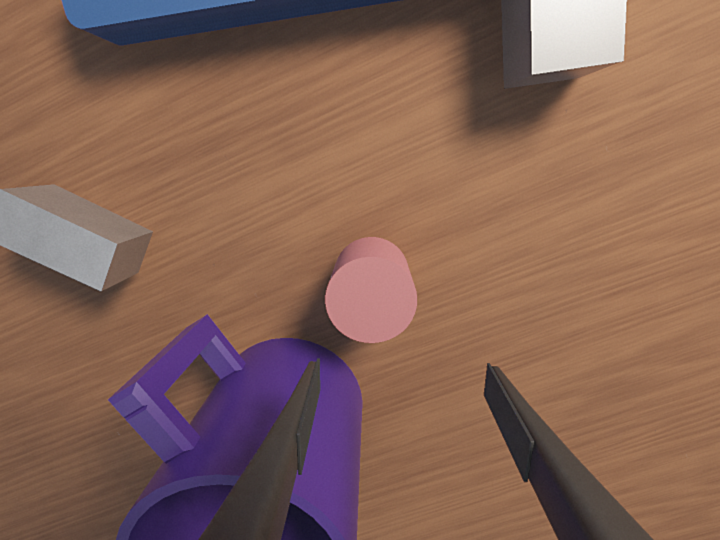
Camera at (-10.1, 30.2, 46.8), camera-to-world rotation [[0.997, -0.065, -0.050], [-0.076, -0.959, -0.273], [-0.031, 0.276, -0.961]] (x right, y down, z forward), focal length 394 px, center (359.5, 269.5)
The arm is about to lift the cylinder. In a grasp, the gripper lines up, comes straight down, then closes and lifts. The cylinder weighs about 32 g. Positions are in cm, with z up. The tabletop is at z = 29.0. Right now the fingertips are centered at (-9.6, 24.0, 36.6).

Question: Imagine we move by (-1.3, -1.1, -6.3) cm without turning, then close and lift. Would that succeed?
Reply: No
